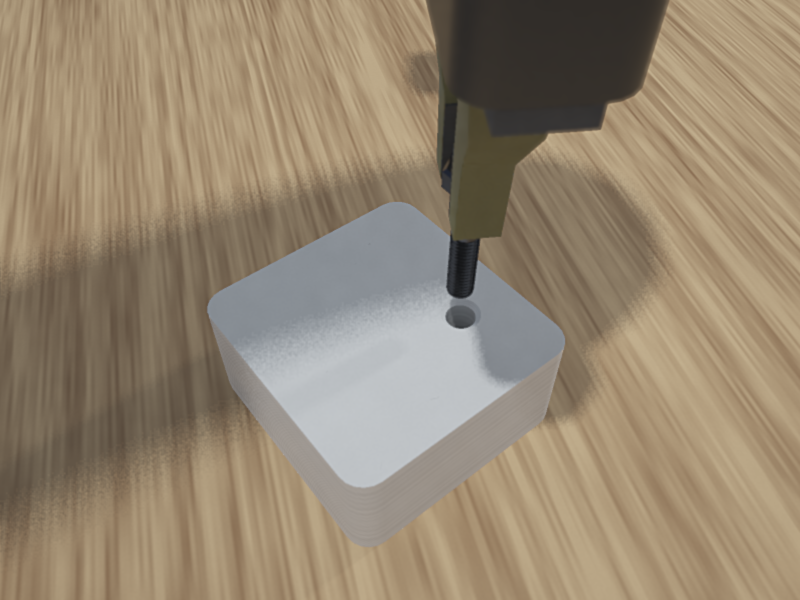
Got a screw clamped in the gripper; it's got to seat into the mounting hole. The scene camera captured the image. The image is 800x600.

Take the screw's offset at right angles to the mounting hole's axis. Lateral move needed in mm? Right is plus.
0.9 mm

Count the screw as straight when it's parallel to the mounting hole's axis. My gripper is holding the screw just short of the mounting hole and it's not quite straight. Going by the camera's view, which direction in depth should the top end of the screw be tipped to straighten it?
Away from the camera

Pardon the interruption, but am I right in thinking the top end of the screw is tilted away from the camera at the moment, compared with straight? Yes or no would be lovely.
No

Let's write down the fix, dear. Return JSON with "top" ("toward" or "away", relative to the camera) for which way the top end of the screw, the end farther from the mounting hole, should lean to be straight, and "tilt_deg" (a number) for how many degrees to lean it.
{"top": "away", "tilt_deg": 3}
